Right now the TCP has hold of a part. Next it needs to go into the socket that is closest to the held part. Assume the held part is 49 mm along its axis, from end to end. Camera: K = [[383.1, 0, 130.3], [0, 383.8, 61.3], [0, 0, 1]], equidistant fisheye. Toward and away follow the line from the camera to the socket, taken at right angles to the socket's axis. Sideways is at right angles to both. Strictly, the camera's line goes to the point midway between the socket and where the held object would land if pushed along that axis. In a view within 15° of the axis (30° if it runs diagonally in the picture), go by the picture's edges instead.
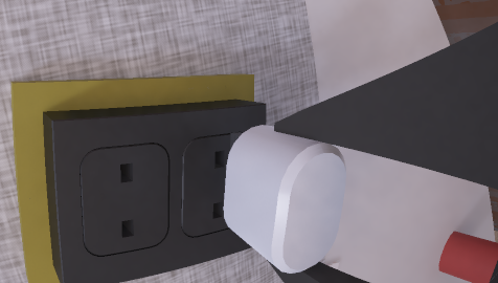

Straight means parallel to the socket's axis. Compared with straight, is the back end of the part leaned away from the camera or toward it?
Toward the camera
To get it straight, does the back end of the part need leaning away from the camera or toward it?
Away from the camera
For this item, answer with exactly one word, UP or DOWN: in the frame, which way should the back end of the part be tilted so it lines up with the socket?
UP
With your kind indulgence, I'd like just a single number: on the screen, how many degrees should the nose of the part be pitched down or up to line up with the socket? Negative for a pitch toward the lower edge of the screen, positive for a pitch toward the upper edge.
-4.6°
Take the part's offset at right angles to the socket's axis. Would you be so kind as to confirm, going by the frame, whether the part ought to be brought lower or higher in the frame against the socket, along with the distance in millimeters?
Lower, 8 mm
